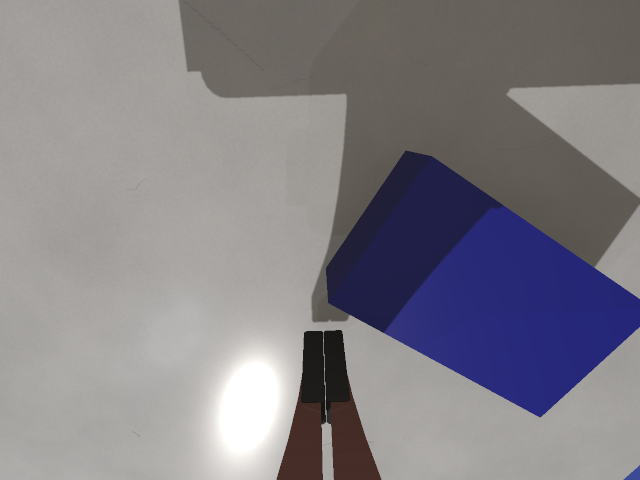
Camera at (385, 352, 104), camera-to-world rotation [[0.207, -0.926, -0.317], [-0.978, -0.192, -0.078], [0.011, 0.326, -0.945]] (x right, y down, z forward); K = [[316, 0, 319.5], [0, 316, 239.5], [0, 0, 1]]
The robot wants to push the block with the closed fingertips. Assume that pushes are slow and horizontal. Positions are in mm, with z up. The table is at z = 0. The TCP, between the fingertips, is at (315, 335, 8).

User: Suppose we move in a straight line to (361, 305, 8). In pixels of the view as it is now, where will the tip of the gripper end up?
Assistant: (442, 239)

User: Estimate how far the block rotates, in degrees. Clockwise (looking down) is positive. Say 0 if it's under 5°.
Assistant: 36

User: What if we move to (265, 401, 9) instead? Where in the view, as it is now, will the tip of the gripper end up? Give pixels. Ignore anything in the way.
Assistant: (132, 420)

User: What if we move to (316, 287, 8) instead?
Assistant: (448, 359)

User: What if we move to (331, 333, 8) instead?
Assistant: (337, 303)
